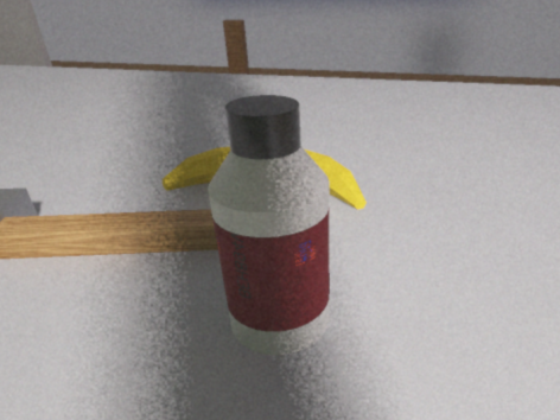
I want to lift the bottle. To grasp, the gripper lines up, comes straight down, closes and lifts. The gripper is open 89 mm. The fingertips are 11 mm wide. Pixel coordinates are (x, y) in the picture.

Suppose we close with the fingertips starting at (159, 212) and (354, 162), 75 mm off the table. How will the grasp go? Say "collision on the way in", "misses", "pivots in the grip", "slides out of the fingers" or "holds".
holds
